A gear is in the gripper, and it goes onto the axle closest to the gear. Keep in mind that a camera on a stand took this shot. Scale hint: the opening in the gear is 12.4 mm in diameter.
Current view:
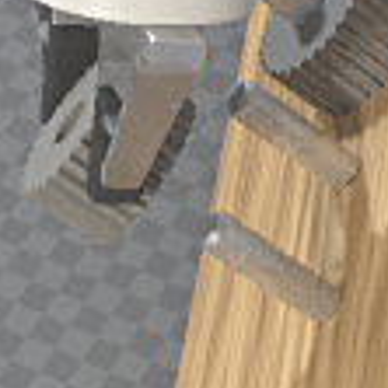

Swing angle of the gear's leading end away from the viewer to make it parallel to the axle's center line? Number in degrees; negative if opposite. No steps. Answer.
9
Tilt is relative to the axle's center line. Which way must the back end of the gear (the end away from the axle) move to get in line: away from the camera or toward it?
Toward it
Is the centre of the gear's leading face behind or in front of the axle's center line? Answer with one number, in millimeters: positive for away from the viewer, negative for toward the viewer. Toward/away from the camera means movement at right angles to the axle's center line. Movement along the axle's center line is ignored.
-0.3
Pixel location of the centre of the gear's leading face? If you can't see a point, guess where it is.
[144, 171]
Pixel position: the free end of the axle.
[208, 226]
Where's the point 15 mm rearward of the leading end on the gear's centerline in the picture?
[94, 138]
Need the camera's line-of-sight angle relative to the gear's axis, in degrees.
75°
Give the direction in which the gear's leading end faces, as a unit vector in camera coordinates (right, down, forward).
[0.79, 0.56, 0.26]
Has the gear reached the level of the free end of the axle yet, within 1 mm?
No
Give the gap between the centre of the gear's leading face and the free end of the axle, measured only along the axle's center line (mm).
22.8 mm
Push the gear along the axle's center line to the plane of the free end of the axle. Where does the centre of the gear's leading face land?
[214, 218]
